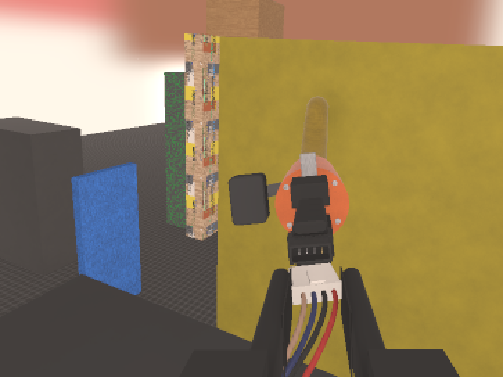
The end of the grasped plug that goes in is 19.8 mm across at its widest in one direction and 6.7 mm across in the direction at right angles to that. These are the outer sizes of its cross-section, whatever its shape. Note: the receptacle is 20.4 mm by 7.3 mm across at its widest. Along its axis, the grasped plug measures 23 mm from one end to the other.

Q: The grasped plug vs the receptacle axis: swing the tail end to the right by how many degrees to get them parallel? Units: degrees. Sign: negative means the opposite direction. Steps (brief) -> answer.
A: Leading end at (310, 271)
20 mm back along its center line: (317, 290)
If it were straight, that would be at (309, 290)
The difference has a component of 7.7 px to the right
At about 2.43 px/mm, that's 7.7 / 2.43 = 3.2 mm
Its tail end leans asin(3.2 / 20) = 9° that way, so its leading end points to the left
So: -9
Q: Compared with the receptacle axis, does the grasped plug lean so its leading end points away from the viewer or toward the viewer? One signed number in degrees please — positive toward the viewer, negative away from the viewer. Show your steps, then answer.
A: Leading end at (310, 271)
20 mm back along its center line: (317, 290)
If it were straight, that would be at (309, 290)
The difference has a component of 0.5 px toward the viewer
At about 2.42 px/mm, that's 0.5 / 2.42 = 0.2 mm
Its tail end leans asin(0.2 / 20) = 1° that way, so its leading end points away from the viewer
So: -1
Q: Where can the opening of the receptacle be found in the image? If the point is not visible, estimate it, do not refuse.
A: (310, 253)
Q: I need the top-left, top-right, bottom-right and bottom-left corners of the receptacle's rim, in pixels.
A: (291, 248), (328, 245), (329, 259), (292, 262)
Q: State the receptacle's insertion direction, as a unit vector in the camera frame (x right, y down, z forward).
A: [0.02, -0.01, 1.00]
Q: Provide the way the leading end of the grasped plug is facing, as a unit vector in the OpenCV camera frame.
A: [-0.14, 0.00, 0.99]
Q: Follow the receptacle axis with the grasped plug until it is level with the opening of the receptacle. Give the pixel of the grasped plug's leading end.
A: (310, 254)
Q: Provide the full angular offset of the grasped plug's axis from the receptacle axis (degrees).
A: 9°
